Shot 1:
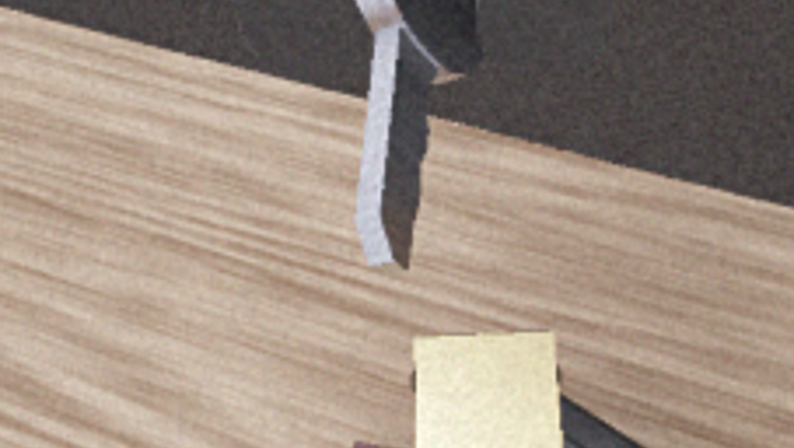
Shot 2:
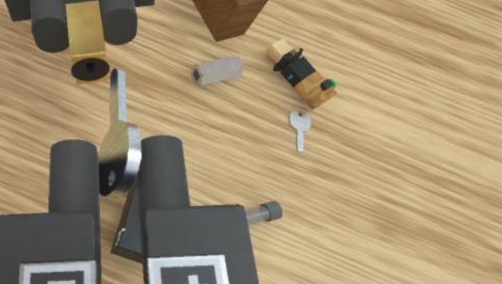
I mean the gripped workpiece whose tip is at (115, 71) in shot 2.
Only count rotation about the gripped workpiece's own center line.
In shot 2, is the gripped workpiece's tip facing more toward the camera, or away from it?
away
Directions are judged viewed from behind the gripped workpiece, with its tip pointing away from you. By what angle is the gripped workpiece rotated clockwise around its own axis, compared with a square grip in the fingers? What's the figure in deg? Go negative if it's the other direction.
27
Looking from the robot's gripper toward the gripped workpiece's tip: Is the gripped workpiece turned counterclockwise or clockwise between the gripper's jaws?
clockwise
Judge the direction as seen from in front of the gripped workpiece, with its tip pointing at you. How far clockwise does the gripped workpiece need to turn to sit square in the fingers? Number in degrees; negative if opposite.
27
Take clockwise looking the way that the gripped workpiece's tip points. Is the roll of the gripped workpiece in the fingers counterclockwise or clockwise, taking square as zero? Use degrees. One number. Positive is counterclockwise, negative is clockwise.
-27
